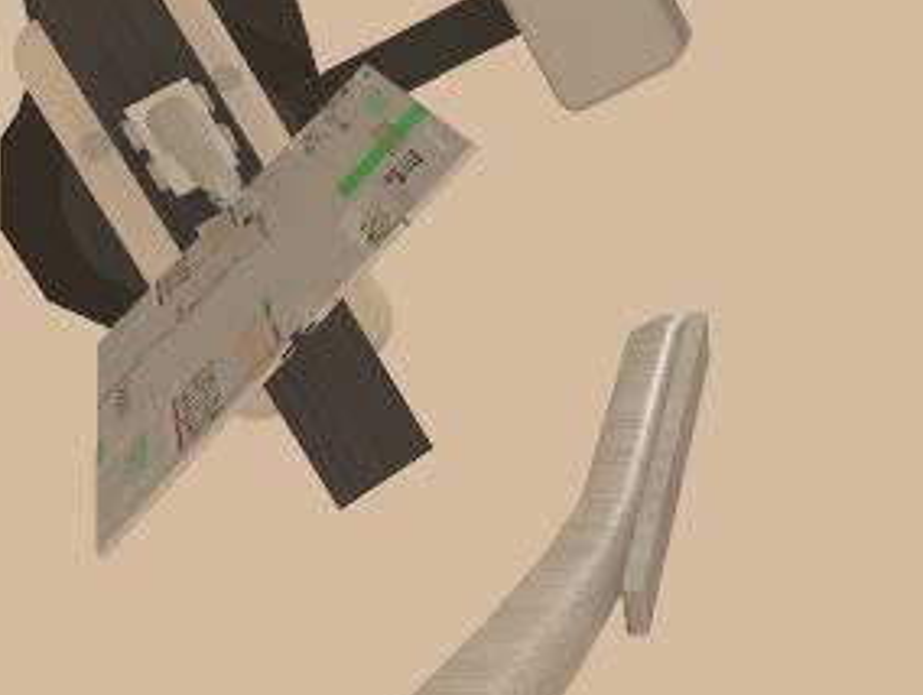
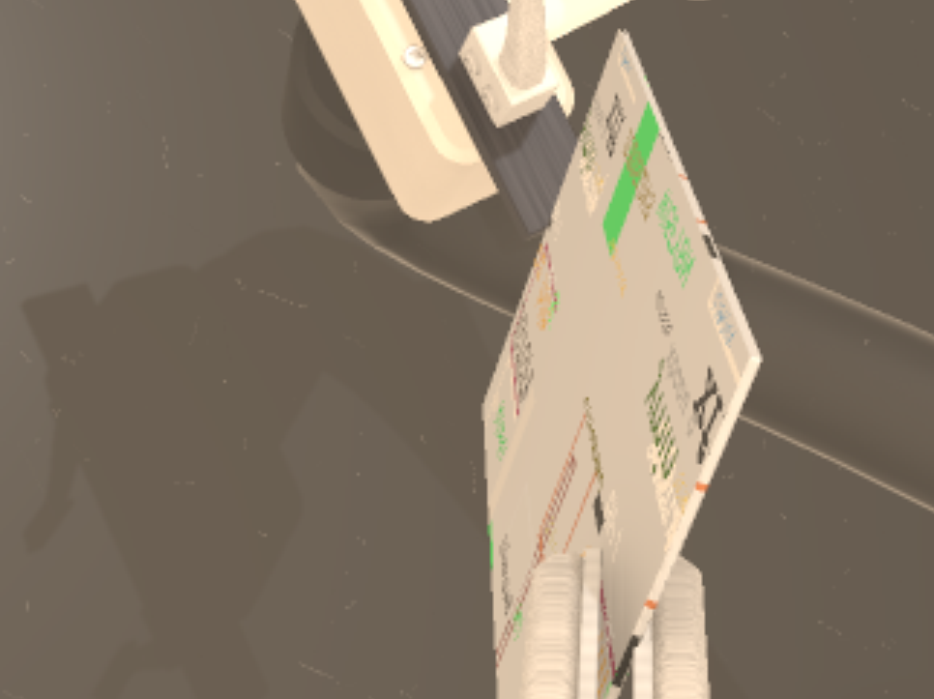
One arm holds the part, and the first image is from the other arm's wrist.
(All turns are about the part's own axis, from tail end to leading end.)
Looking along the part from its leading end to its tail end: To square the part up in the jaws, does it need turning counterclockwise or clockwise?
Clockwise
